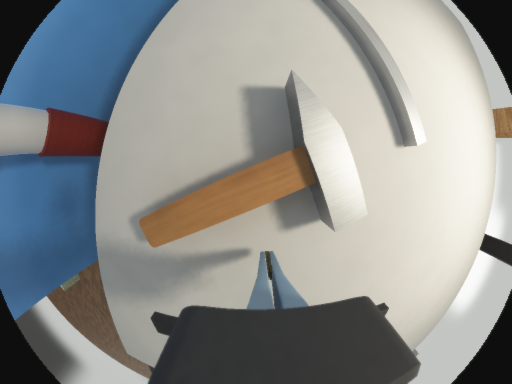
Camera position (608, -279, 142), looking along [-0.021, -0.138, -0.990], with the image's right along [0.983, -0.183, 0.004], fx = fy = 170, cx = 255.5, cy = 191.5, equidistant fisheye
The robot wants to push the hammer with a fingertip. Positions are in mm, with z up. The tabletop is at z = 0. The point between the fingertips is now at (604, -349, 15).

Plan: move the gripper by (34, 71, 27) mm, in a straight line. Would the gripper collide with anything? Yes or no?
No

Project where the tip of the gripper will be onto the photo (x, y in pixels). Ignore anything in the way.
(306, 159)
